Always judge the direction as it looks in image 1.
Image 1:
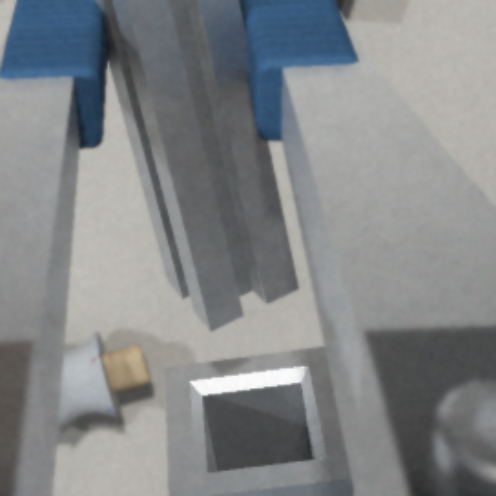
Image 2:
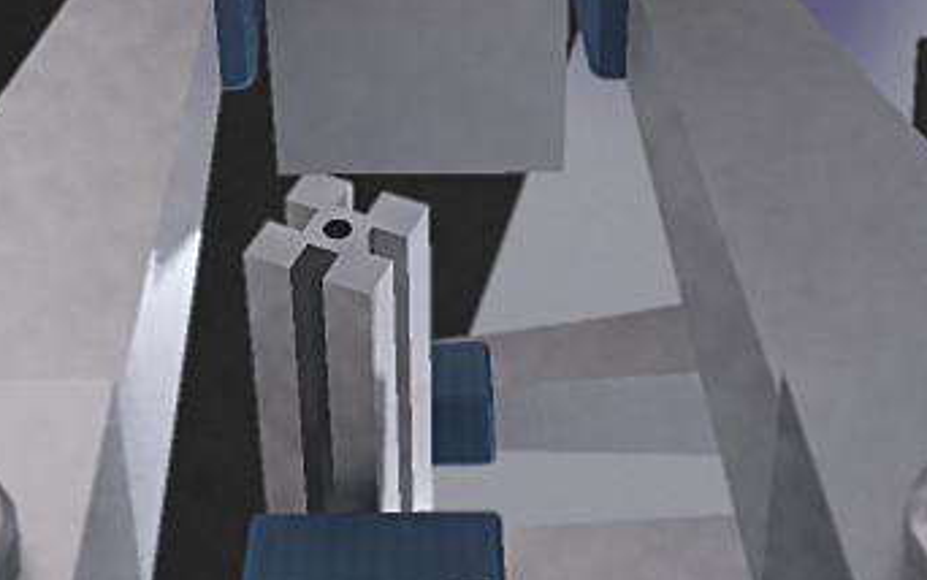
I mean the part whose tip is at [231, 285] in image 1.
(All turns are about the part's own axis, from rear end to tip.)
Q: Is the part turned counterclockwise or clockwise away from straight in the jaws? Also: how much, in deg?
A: counterclockwise, 24°
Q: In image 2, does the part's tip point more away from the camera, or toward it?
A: toward
